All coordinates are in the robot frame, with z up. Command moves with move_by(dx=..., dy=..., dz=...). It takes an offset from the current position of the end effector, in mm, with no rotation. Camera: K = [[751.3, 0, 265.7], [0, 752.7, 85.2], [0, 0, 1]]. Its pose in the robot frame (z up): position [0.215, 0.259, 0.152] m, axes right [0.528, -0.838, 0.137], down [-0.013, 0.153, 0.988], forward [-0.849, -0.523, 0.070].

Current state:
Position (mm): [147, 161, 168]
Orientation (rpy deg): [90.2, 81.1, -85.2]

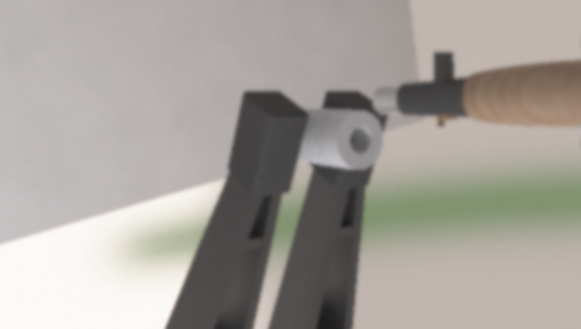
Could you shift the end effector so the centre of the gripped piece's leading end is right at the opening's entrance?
move_by(dx=-8, dy=-1, dz=8)
